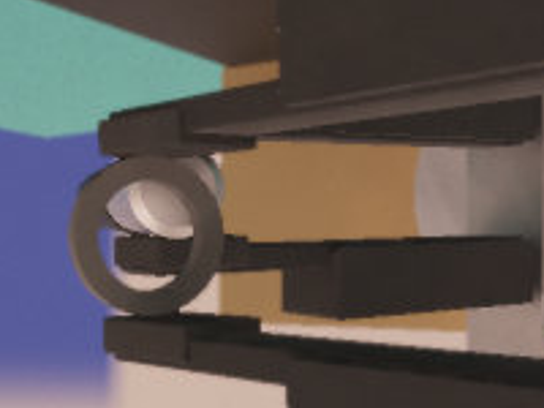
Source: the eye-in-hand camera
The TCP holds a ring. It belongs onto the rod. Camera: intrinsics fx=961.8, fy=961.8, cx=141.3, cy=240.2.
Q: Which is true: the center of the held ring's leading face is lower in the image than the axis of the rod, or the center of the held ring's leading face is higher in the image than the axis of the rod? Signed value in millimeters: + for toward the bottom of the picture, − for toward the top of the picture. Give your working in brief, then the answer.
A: Leading end at (143, 235), rod at (178, 189)
Gap along the axis ≈ 6.1 mm
Pushed straight on, it lands at (139, 234)
Its miss has a component of 45.5 px toward the bottom of the picture
Scale that way ≈ 5.5 px/mm
Offset = 45.5 / 5.5 = 8.3 mm
=> 8.3
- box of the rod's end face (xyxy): [140, 151, 215, 227]
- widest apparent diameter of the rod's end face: 76 px
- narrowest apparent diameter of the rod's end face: 75 px
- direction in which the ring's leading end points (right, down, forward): [-0.35, 0.00, 0.94]
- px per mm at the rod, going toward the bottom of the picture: 5.5
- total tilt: 14 degrees
